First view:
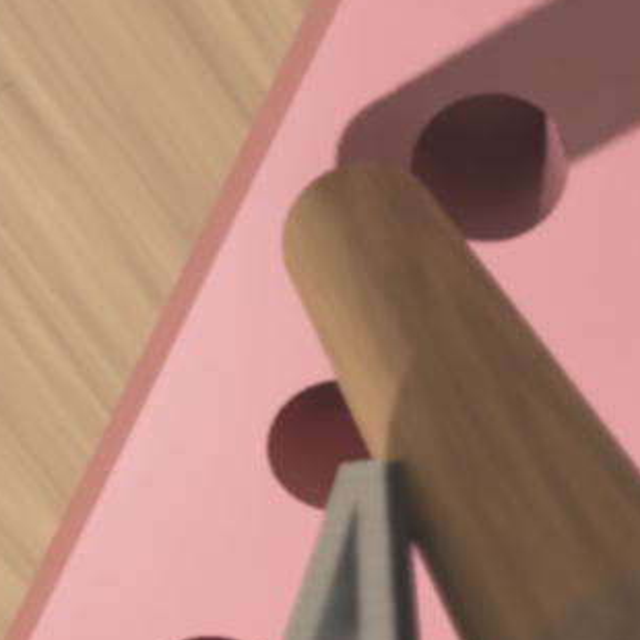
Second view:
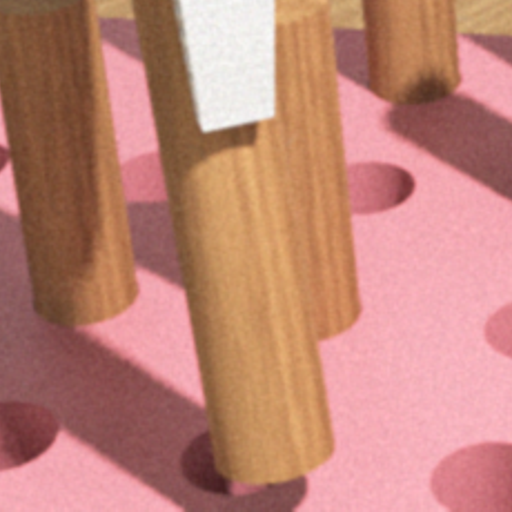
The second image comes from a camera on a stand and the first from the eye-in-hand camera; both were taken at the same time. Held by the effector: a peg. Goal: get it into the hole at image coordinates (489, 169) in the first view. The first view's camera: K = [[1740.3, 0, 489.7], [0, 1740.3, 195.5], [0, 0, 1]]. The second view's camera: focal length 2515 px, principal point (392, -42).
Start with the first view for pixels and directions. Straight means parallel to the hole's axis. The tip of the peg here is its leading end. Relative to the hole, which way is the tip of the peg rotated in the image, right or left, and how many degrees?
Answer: Left, 11.0 degrees
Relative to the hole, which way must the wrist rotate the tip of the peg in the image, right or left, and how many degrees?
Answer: Right, 11.0 degrees
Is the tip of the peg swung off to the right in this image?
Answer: No.
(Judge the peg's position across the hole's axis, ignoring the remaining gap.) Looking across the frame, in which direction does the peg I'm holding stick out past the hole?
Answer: To the left.
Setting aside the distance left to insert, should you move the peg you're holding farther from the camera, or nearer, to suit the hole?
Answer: Nearer
